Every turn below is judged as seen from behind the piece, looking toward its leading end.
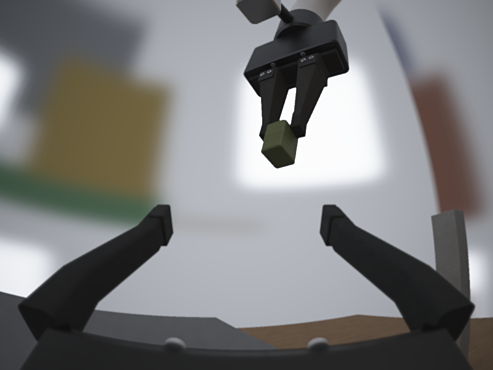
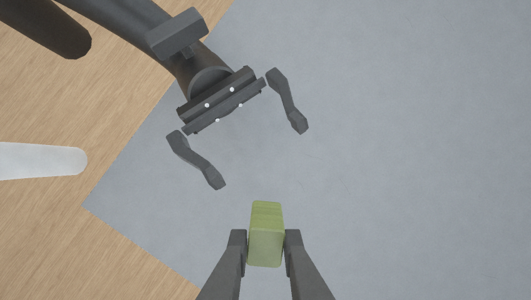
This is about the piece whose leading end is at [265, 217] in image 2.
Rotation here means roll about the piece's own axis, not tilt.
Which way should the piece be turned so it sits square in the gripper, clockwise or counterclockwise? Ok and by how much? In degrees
6° counterclockwise
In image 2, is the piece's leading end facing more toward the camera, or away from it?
Away
